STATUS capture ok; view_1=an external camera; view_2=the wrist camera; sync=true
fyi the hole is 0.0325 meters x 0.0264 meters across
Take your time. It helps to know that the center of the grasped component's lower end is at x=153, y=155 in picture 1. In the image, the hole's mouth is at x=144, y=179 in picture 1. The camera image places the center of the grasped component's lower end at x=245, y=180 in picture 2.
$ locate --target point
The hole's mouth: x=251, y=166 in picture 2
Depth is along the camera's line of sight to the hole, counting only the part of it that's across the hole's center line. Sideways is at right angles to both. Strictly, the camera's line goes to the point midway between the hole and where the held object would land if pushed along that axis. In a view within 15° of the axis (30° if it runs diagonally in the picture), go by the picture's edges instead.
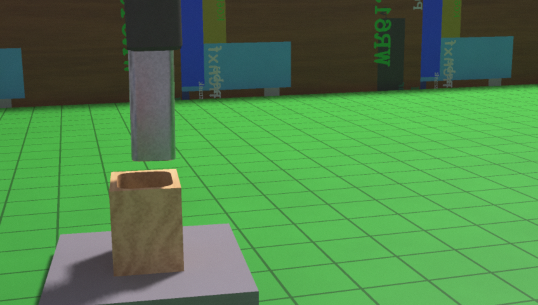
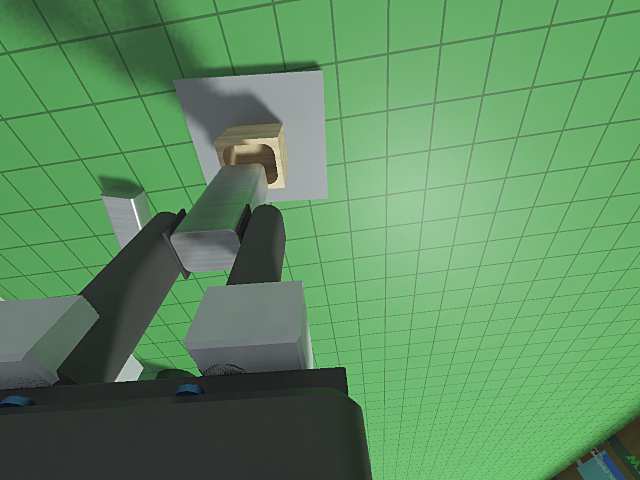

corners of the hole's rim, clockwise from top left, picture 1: x=117, y=173, x=170, y=170, x=173, y=186, x=116, y=189
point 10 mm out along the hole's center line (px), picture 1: x=143, y=159
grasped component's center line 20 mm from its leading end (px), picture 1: x=151, y=113
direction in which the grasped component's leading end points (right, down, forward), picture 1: [-0.01, 0.98, 0.21]
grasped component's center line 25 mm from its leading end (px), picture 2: x=235, y=199
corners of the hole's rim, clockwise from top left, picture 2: x=220, y=146, x=273, y=143, x=279, y=183, x=231, y=186
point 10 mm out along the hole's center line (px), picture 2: x=248, y=171
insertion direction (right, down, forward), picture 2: [-0.03, -0.58, 0.81]
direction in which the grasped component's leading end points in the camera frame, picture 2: [-0.03, -0.60, 0.80]
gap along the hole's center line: 12.3 mm
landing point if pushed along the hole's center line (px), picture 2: x=248, y=172
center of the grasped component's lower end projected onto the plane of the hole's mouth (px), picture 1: x=154, y=180
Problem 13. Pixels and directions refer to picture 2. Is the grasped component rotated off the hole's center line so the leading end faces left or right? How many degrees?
0°
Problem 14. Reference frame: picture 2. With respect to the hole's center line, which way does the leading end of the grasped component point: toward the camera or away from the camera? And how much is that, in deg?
1° toward
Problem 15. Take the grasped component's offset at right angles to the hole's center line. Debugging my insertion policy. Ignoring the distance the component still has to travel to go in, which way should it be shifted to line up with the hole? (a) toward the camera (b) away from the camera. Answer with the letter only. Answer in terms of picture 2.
a
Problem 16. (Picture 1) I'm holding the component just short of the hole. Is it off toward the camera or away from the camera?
It's off toward the camera.
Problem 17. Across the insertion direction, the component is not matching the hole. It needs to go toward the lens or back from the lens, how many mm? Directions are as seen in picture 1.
Back from the lens, 2.2 mm.
